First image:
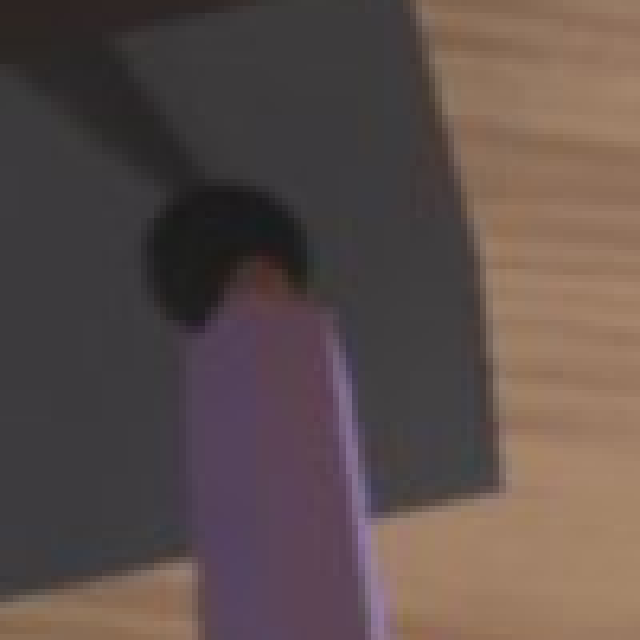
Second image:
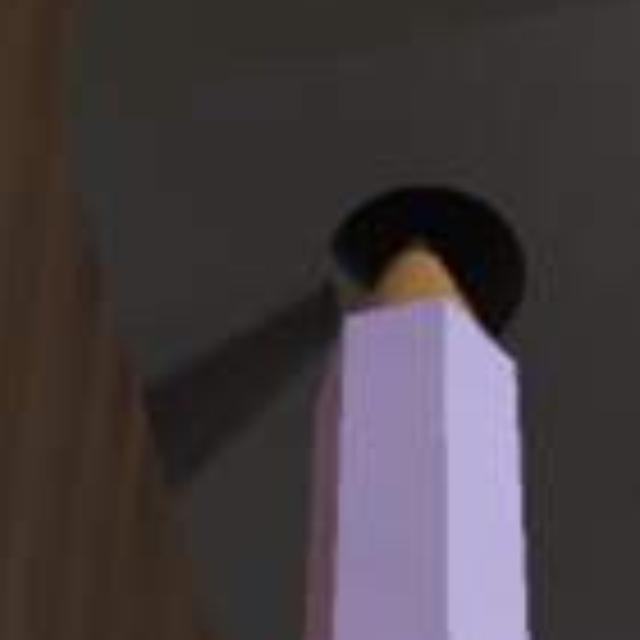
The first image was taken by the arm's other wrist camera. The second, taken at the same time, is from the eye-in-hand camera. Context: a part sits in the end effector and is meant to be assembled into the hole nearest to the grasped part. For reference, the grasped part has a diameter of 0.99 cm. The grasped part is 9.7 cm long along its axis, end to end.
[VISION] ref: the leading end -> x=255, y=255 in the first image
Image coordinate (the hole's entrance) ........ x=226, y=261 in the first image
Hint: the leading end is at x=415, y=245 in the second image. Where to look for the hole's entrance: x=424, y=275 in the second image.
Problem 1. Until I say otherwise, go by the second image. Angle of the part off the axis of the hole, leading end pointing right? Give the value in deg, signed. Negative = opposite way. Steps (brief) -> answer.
Leading end at x=415, y=245
30 mm back along its center line: x=415, y=522
If it were straight, that would be at x=416, y=557
The difference has a component of 1.2 px left
At about 21.97 px/mm, that's 1.2 / 21.97 = 0.1 mm
Its back end leans asin(0.1 / 30) = 0° that way
So: 0
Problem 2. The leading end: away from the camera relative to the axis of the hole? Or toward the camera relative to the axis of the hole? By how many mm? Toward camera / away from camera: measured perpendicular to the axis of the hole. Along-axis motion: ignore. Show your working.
The second image: leading end at x=415, y=245, hole at x=424, y=275
The first image: leading end at x=255, y=255, hole at x=226, y=261
Let g be the gap along the axis, d the offset away from the second image's camera, and s the offset to the right in the second image
s ≈ -0.5 mm
In the second image it looks -1.5 mm out along the axis: 0.48 g + 0.88 d = -1.5
In the first image it looks 1.8 mm across the axis (right is positive): -1.0 d + 0.1 s = 1.8
Solving: g = 0.3 mm, d = -1.8 mm
So: Toward, 1.8 mm
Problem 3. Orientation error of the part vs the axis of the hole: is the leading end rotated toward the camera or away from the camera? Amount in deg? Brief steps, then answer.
Leading end at x=415, y=245
30 mm back along its center line: x=415, y=522
If it were straight, that would be at x=416, y=557
The difference has a component of 34.1 px toward the camera
At about 18.89 px/mm, that's 34.1 / 18.89 = 1.8 mm
Its back end leans asin(1.8 / 30) = 3° that way, so its leading end points away from the camera
So: Away, 3°
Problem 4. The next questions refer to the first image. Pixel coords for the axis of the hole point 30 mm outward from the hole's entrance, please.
x=209, y=484
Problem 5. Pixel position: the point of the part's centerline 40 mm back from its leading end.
x=285, y=565
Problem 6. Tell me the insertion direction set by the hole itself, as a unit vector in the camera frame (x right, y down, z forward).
[0.02, -0.35, 0.94]
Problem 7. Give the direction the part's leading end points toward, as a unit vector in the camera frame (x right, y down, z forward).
[-0.04, -0.35, 0.94]
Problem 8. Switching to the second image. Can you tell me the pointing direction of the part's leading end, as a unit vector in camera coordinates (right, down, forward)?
[0.00, -0.33, 0.94]
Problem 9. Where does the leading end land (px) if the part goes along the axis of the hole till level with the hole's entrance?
x=415, y=244
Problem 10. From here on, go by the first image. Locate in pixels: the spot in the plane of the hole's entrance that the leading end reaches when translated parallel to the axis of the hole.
x=255, y=253
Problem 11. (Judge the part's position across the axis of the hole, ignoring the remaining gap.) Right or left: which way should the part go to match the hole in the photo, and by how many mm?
Left, 1.8 mm
